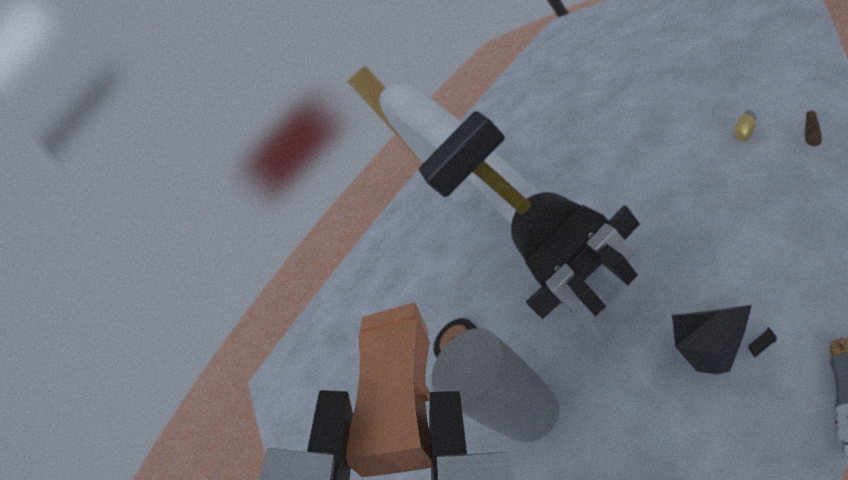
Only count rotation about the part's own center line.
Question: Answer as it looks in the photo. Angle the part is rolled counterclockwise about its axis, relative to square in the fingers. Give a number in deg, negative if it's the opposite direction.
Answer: 20
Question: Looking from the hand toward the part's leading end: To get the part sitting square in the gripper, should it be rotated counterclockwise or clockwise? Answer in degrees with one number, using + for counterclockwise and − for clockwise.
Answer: -20
